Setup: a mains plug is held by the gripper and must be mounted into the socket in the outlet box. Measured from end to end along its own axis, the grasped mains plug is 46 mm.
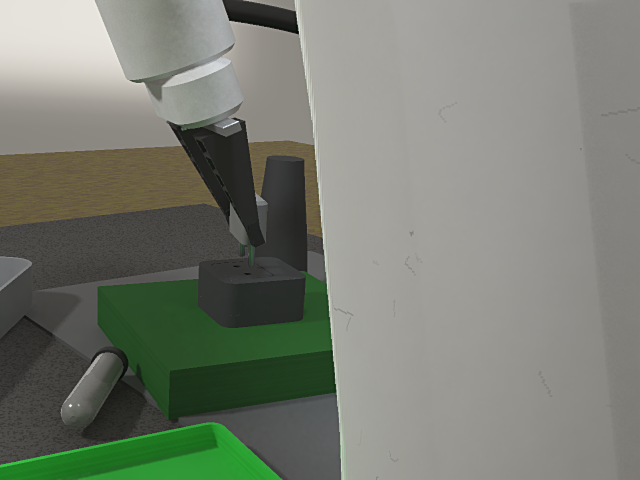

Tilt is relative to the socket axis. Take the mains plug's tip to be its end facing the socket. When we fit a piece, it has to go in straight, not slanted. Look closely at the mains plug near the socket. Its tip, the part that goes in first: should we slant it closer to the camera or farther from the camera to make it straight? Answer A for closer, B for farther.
A
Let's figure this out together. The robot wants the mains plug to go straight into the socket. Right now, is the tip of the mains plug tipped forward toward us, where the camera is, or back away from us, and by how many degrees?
Back away from us, 6.3 degrees.
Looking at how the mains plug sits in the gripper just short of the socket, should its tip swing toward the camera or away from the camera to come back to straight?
Its tip should swing 6.3° toward the camera.
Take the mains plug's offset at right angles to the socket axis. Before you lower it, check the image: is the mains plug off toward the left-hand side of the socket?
No
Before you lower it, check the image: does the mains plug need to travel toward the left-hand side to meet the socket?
Yes
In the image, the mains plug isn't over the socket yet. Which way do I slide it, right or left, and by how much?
Left, 2.4 mm
